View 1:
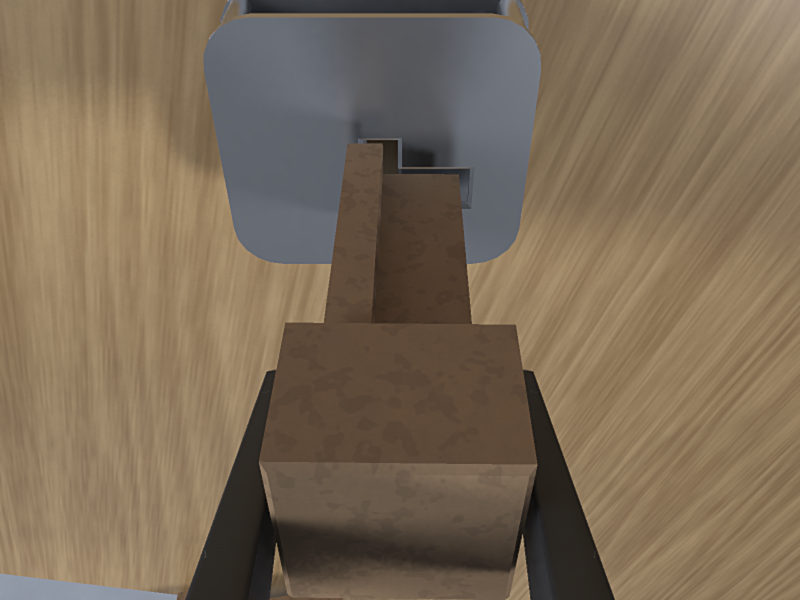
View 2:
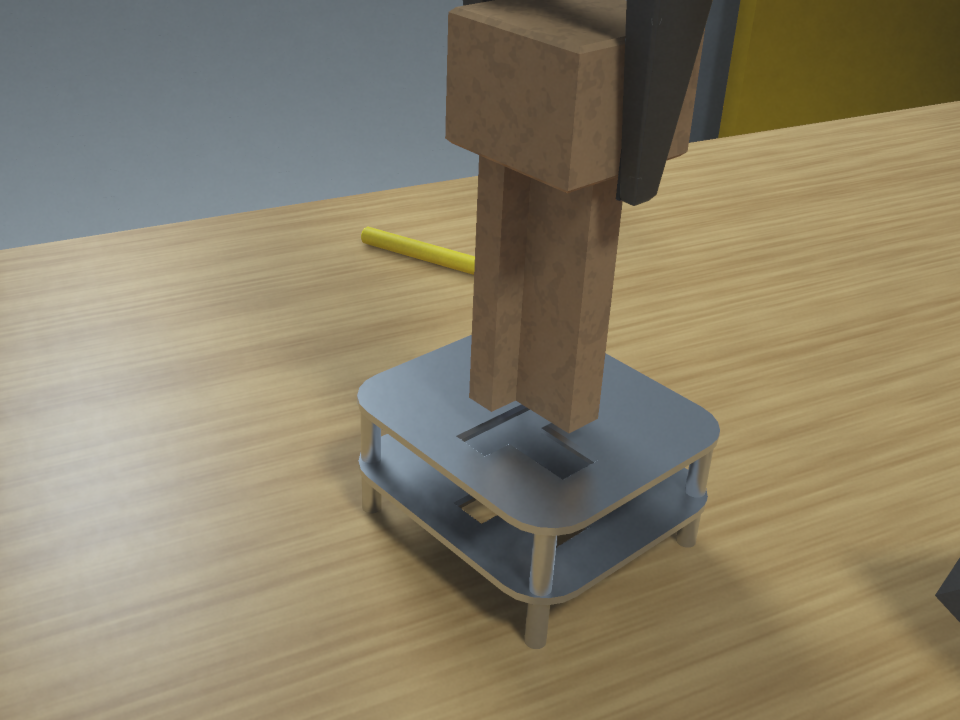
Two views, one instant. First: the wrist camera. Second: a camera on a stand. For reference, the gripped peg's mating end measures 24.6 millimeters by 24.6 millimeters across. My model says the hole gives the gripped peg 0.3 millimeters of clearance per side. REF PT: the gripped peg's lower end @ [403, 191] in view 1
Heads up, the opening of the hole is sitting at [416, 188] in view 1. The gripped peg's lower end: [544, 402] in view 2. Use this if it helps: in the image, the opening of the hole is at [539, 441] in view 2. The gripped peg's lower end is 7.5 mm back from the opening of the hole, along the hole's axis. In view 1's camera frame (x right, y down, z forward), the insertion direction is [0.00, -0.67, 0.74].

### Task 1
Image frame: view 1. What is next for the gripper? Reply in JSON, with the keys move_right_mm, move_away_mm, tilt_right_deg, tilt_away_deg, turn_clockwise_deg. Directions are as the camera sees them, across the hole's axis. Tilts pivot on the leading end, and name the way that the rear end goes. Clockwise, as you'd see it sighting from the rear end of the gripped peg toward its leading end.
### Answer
{"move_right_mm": 3.0, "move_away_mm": 4.2, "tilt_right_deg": 1, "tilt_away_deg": 1, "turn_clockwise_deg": 0}
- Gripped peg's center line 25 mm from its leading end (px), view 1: [402, 260]
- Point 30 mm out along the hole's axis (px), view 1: [418, 268]
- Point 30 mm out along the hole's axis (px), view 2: [548, 328]
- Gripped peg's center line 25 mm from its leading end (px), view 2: [552, 306]
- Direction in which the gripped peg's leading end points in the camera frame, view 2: [-0.04, 0.86, 0.51]
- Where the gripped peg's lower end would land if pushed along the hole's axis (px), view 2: [542, 428]
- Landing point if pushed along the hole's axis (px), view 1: [403, 173]
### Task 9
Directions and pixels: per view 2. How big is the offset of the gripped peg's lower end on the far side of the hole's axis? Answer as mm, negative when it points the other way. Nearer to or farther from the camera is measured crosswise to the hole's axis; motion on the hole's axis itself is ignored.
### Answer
+5
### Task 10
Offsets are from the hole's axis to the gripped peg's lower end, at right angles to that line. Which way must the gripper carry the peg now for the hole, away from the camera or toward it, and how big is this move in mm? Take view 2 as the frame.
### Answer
Toward the camera, 5 mm.
